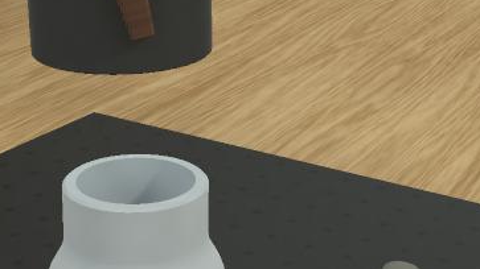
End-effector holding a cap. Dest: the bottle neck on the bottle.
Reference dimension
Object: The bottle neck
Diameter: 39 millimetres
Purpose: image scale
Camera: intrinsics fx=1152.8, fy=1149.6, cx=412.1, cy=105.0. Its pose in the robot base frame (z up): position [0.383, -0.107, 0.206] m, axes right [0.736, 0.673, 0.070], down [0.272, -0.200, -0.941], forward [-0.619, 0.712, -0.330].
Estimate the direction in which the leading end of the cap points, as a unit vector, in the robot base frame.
[0.03, 0.01, -1.00]
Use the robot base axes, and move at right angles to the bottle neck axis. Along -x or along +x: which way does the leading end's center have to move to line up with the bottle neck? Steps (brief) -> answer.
Move right ≈ 2.9 mm, along [0.56, 0.83, 0.00]
Move to the far side ≈ 10.5 mm, along [-0.83, 0.56, 0.00]
x: 2.9 × 0.56 + 10.5 × -0.83 = -7.1 mm
Answer: -x
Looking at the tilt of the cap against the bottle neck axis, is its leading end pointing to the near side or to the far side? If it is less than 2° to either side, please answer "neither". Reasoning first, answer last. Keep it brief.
If it were straight, the cap would be seen about 73° from end-on
It's seen about 74° from end-on
Its top leans 74 - 73 = 1° to the far side, so its leading end points to the near side
Answer: neither
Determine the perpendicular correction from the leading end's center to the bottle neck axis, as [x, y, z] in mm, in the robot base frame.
[-7.0, 8.3, 0.0]
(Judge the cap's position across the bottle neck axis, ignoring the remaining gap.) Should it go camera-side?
No.
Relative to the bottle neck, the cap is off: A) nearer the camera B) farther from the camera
A
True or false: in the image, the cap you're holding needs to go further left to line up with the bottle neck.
False
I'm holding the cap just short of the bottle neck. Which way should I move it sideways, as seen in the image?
Right.
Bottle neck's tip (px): (136, 179)
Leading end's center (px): (123, 49)
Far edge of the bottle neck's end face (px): (135, 154)
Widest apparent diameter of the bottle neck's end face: 140 px
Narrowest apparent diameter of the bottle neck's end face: 54 px
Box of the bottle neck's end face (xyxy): [65, 154, 205, 208]
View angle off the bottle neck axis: 67°
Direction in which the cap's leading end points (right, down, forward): [-0.04, 0.95, 0.32]
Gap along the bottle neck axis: 40.6 mm
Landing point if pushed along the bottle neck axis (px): (125, 195)
